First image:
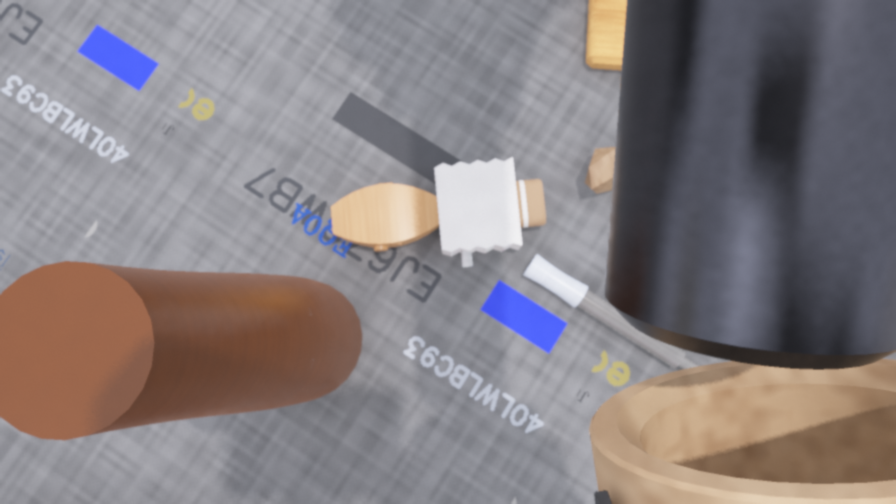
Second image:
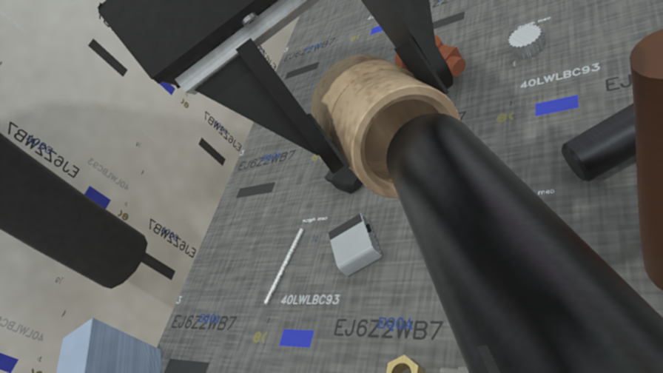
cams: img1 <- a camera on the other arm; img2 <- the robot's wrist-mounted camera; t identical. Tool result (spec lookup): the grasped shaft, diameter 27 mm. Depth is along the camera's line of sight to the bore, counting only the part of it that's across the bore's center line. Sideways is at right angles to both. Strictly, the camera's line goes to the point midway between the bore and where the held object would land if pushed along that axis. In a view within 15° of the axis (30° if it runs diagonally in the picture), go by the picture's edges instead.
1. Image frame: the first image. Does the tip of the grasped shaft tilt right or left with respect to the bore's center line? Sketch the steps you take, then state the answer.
Tip at (745, 324)
20 mm back along its center line: (771, 113)
If it were straight, that would be at (716, 119)
The difference has a component of 54.6 px right
At about 11.94 px/mm, that's 54.6 / 11.94 = 4.6 mm
Its tail end leans asin(4.6 / 20) = 13° that way, so its tip points left
Answer: Left
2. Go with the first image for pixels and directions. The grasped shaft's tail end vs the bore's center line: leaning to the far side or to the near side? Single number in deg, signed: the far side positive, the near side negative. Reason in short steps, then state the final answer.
If it were straight, the grasped shaft would be seen about 78° from end-on
It's seen about 74° from end-on
Its tail end leans 78 - 74 = 4° to the near side, so its tip points to the far side
Answer: -4
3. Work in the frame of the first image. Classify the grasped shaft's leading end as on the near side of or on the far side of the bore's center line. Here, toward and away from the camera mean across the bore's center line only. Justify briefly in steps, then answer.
The first image: tip at (745, 324), bore at (792, 408)
The second image: tip at (429, 154), bore at (408, 144)
Let g be the gap along the axis, d the offset away from the first image's camera, and s the offset to the right in the first image
s ≈ -3.1 mm
In the first image it looks 7.9 mm out along the axis: 0.95 g + 0.32 d + 0.01 s = 7.9
In the second image it looks -1.6 mm across the axis (down is positive): 0.63 d + 0.77 s = -1.6
Solving: g = 7.9 mm, d = 1.2 mm
Answer: Far side
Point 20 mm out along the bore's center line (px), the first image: (764, 197)
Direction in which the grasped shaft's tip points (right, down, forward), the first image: [-0.03, 0.98, 0.20]
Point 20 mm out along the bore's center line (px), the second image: (438, 168)
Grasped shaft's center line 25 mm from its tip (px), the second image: (451, 188)
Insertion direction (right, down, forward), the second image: [-0.28, -0.41, 0.87]
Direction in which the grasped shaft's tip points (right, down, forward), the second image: [-0.04, -0.41, 0.91]
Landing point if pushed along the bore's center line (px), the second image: (418, 145)
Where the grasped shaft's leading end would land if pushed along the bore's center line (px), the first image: (756, 404)
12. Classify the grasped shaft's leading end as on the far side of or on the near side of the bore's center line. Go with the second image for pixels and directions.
Far side
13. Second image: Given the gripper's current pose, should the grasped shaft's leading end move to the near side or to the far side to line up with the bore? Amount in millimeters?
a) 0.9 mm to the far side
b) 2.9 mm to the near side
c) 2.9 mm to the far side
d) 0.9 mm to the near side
b
